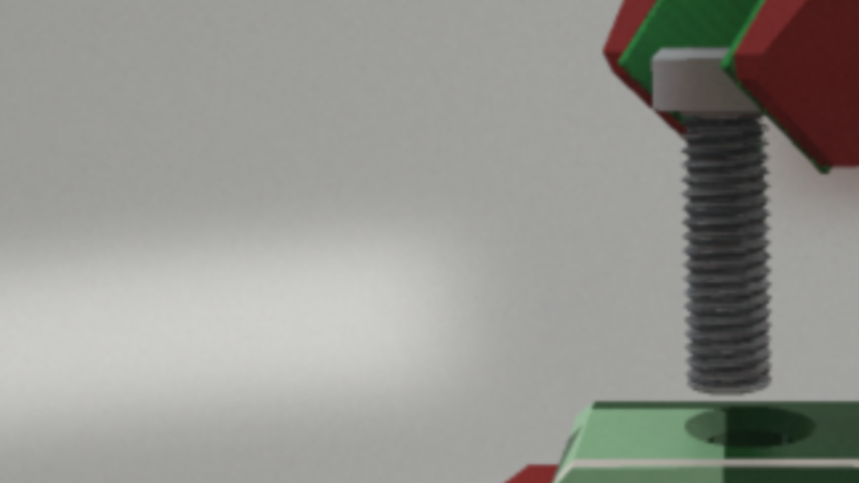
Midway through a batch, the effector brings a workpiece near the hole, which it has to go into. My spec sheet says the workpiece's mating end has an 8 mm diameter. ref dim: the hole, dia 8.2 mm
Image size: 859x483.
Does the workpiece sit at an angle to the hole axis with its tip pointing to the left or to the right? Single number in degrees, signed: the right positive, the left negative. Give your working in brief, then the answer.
Tip at (728, 383)
30 mm back along its center line: (723, 53)
If it were straight, that would be at (728, 53)
The difference has a component of 4.6 px to the left
At about 11.63 px/mm, that's 4.6 / 11.63 = 0.4 mm
Its rear end leans asin(0.4 / 30) = 1° that way, so its tip points to the right
Answer: 1

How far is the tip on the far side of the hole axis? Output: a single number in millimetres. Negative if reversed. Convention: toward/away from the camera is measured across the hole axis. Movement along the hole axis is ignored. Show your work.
Tip at (728, 383), hole at (750, 425)
Gap along the axis ≈ 2.9 mm
Pushed straight in, it lands at (728, 414)
Its miss has a component of 11.5 px further from the camera
Scale that way ≈ 3.4 px/mm
Offset = 11.5 / 3.4 = 3.4 mm
Answer: 3.4

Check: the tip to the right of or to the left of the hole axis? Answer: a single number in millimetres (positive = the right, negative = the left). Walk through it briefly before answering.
Tip at (728, 383), hole at (750, 425)
Gap along the axis ≈ 2.9 mm
Pushed straight in, it lands at (728, 414)
Its miss has a component of 21.5 px to the left
Scale that way ≈ 11.0 px/mm
Offset = 21.5 / 11.0 = 2.0 mm
Answer: -2.0
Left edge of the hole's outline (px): (704, 425)
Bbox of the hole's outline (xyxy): [704, 412, 796, 440]
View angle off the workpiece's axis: 74 degrees
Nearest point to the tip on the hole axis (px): (750, 394)
